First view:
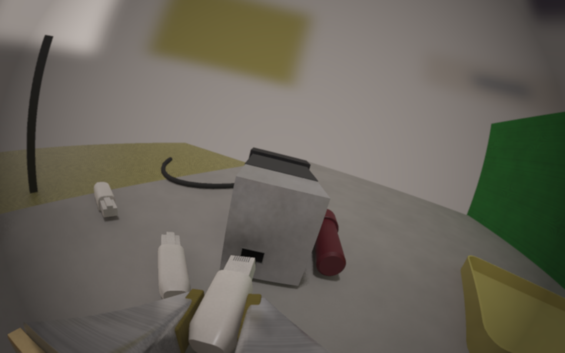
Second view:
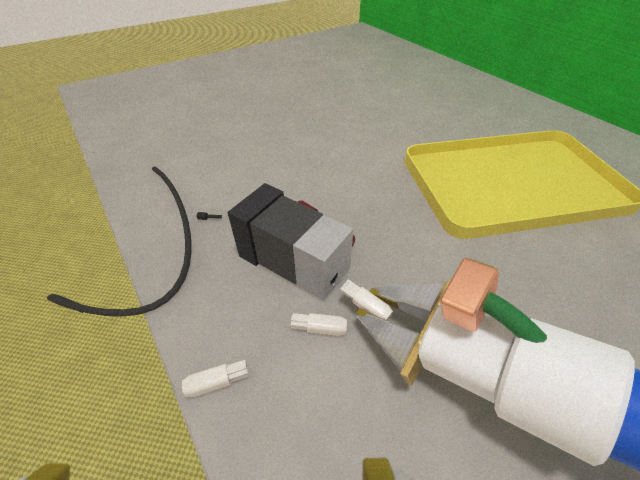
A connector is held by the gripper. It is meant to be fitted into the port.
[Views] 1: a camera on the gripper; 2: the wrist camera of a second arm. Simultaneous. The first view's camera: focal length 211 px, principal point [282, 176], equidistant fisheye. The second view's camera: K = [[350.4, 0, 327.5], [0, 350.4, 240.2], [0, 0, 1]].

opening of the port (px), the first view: [252, 255]
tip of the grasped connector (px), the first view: [243, 261]
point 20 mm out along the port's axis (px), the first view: [248, 279]
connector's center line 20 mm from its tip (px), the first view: [231, 290]
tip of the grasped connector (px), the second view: [344, 285]
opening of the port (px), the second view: [334, 278]
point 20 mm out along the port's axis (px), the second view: [352, 288]
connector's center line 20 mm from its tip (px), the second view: [361, 297]
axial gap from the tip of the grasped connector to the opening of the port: 13.5 mm
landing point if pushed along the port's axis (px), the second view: [331, 278]
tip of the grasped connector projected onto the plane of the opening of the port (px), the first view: [246, 247]

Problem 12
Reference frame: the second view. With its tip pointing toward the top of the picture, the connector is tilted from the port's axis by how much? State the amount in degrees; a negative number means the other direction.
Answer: +7

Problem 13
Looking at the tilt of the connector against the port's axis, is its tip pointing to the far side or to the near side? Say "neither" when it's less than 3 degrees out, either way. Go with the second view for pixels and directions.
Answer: neither

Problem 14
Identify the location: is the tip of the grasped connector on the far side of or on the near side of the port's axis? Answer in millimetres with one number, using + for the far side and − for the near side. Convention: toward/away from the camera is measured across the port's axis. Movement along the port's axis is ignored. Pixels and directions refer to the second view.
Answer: -6.2

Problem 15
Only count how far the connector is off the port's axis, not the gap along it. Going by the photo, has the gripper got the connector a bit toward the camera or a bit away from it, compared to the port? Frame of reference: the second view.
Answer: A bit toward the camera, 6.2 mm.

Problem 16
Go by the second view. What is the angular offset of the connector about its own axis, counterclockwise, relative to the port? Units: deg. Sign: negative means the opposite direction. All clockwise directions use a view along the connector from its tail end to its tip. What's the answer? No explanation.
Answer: +13
